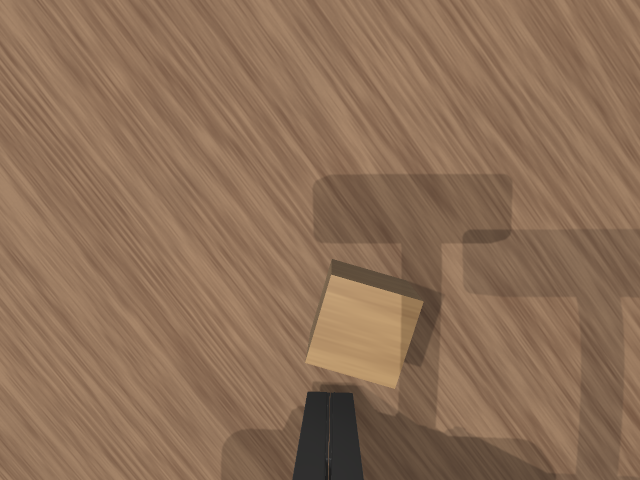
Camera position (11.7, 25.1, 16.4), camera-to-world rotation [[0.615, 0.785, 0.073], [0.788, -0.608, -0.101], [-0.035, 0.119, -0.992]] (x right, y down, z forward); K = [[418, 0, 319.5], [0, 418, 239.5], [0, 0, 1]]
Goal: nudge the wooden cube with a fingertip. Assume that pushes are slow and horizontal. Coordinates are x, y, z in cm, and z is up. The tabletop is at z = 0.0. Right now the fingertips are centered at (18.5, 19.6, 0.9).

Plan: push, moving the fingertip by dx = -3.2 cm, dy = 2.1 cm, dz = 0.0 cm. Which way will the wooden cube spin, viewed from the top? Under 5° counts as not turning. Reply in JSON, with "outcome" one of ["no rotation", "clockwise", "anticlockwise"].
{"outcome": "clockwise"}
